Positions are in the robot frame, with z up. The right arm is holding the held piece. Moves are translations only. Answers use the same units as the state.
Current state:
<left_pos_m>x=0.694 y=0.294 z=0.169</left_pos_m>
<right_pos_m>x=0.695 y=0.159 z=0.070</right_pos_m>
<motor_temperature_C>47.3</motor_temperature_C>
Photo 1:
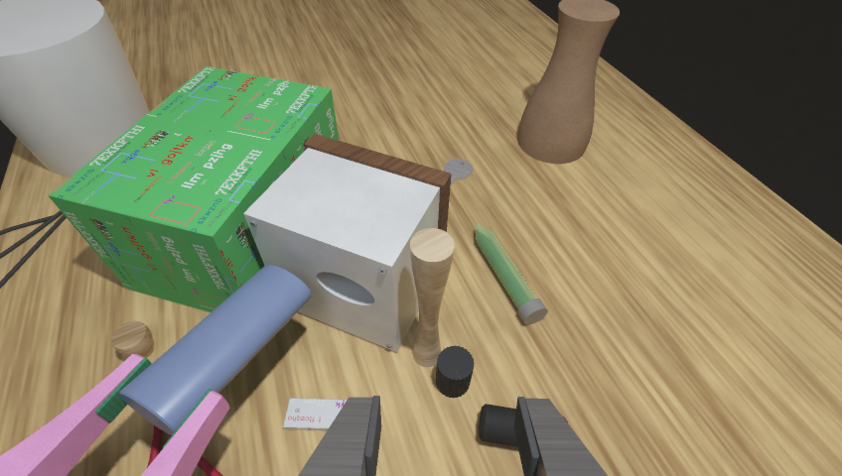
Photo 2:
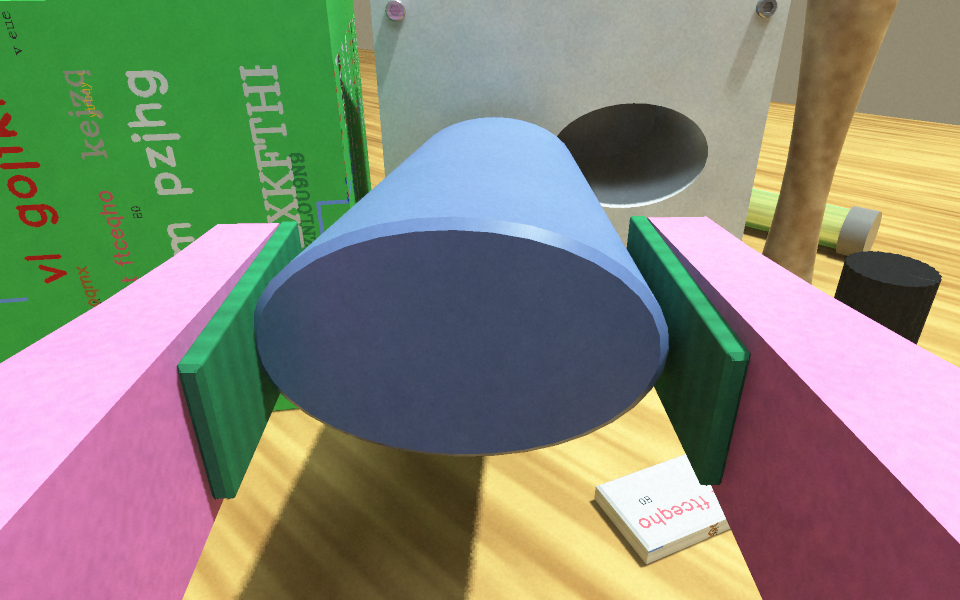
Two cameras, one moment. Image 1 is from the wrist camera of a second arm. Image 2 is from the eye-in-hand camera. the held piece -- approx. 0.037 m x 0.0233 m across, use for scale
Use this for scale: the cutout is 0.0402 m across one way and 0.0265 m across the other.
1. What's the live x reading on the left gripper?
0.694
